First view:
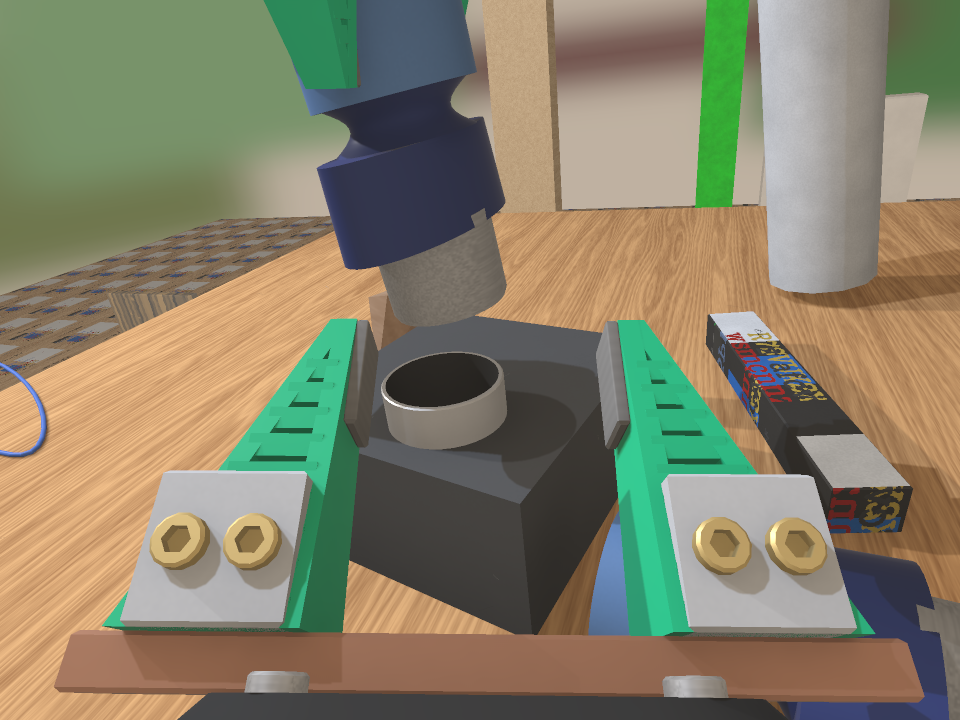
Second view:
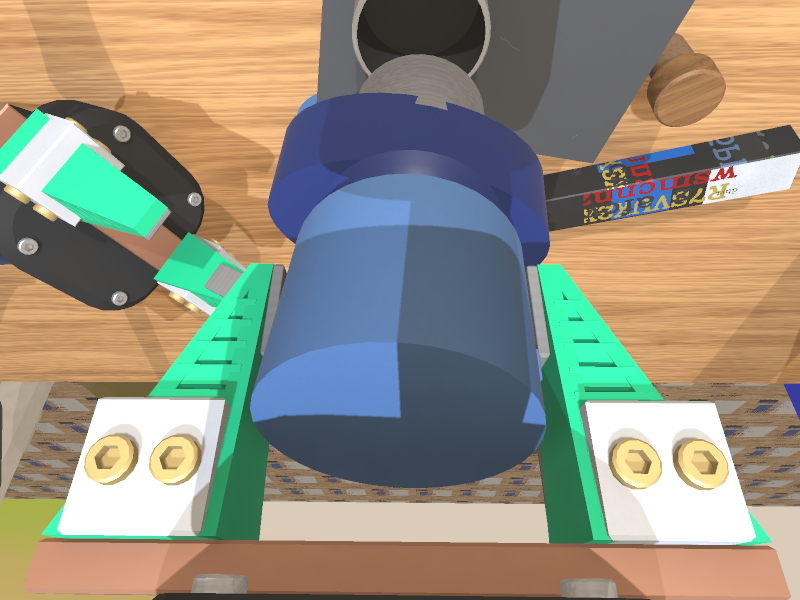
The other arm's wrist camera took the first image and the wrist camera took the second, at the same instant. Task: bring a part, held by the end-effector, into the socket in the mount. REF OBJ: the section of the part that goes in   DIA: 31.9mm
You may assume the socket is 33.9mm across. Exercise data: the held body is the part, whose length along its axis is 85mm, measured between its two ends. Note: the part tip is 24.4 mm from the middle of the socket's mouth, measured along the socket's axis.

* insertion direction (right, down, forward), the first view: [0.10, 0.89, 0.44]
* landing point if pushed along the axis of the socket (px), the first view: (461, 380)
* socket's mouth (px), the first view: (442, 377)
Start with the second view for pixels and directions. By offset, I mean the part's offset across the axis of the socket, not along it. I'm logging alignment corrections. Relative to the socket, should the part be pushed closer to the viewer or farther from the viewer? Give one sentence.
It should be pushed closer to the viewer.
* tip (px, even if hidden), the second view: (419, 116)
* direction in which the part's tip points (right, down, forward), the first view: [0.23, 0.88, 0.42]
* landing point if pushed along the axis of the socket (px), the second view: (418, 62)
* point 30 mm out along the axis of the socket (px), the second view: (421, 107)
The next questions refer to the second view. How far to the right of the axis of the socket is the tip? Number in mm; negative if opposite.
-0.7
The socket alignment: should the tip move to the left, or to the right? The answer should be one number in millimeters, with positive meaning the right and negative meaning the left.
0.7
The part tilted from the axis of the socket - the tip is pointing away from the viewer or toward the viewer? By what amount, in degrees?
away, 7 degrees
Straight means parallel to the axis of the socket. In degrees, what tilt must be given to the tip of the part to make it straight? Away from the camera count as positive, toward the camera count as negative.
-7°
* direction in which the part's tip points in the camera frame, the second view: [0.06, -0.74, 0.66]
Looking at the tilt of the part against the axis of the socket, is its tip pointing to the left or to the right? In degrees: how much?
right, 2 degrees
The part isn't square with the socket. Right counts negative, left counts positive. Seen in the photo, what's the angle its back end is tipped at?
2°
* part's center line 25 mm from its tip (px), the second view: (414, 175)
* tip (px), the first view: (451, 302)
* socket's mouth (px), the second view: (420, 38)
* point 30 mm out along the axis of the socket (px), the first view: (427, 281)
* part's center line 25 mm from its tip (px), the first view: (426, 213)
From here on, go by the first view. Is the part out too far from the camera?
No
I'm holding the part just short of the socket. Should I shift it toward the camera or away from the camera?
I should shift it away from the camera.
